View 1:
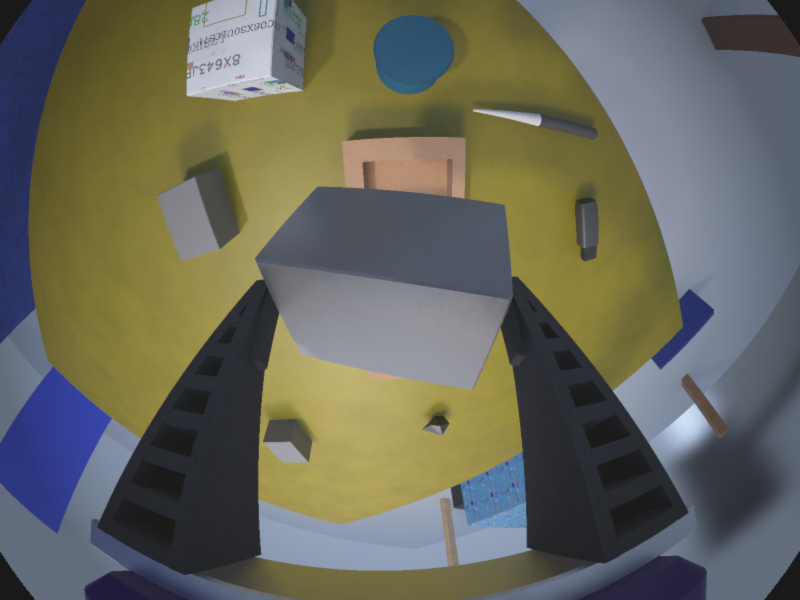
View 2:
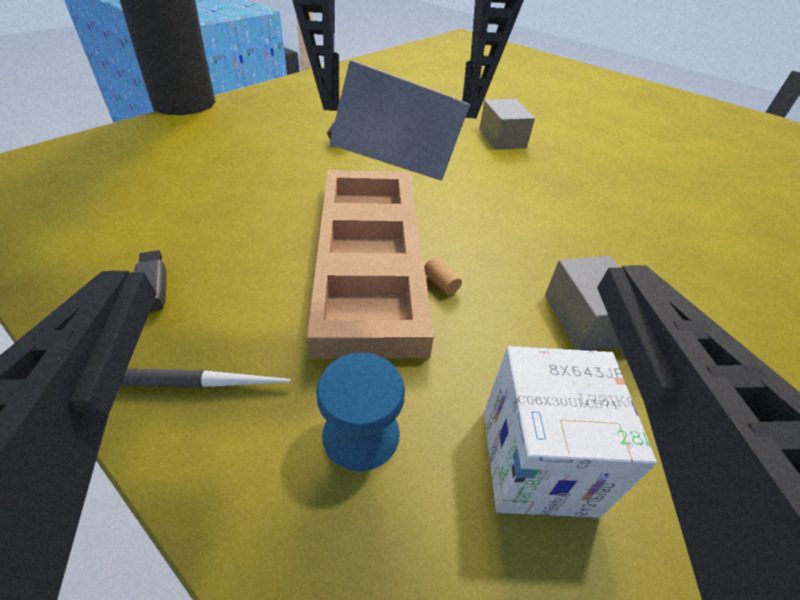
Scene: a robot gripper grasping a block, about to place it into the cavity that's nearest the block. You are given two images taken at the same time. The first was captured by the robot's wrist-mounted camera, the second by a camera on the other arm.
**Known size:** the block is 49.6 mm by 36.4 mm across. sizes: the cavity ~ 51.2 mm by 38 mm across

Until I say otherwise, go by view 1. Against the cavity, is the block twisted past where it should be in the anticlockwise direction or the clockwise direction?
clockwise
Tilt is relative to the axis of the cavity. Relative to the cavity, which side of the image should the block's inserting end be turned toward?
Left
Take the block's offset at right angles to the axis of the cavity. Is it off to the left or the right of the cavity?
left
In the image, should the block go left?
No
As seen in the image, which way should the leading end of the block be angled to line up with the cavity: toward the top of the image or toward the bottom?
bottom
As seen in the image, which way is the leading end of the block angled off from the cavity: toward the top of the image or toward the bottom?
top
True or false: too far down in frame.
False
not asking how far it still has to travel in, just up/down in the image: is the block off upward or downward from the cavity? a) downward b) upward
b
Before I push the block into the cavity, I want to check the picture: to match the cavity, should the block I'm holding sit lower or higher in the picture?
lower
